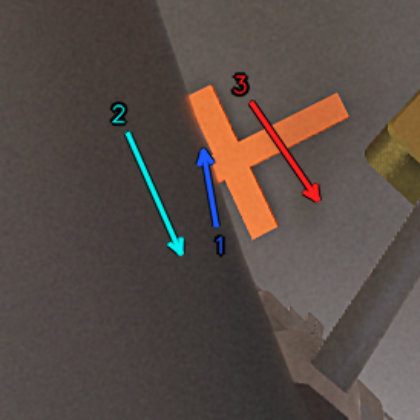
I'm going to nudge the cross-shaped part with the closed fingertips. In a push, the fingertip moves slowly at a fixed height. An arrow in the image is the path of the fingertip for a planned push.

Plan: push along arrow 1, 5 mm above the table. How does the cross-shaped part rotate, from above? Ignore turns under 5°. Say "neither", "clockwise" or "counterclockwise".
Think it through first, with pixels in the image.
The push goes from [216, 225] to [203, 151].
In the image, it goes mostly up.
The center of mass is at [232, 160].
The push's line passes left of the center of mass.
Pushing up, left of the center of mass, turns it clockwise.
Answer: clockwise
